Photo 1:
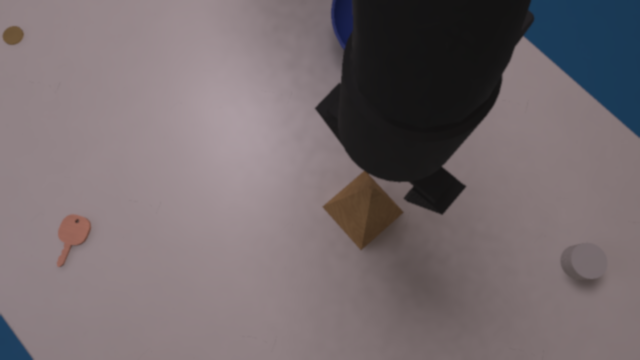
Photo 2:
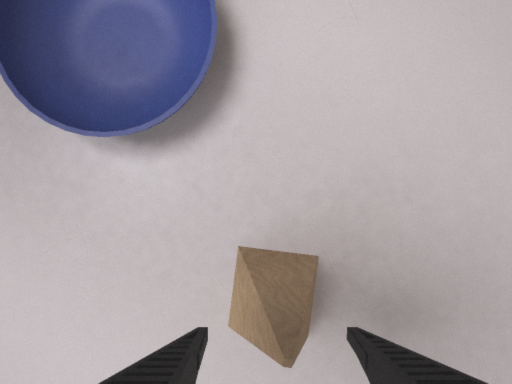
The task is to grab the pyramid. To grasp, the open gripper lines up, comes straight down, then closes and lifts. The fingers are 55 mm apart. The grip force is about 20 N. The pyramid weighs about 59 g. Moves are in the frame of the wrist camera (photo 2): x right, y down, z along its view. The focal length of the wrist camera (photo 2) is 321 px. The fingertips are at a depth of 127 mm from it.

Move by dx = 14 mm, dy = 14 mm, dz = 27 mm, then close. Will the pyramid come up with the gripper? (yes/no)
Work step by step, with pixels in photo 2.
Open fingertips: (245, 337) and (359, 337)
Their height above the table: 64 mm
Way in: clear.
The fingers overlap it by 27 mm from their tips.
Width at the pads: 18 mm
Once gripped, the pads press on it about 15° from head-on.
Weight: about 59 g
Center of mass: (275, 303), 2 mm horizontally from the middle of where it's gripped
The pads can hold that.
Answer: yes

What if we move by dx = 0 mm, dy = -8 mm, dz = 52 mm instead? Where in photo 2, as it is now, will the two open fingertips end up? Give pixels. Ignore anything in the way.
(222, 279) and (320, 279)

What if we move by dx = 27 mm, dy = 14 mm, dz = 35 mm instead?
(271, 330) and (380, 330)
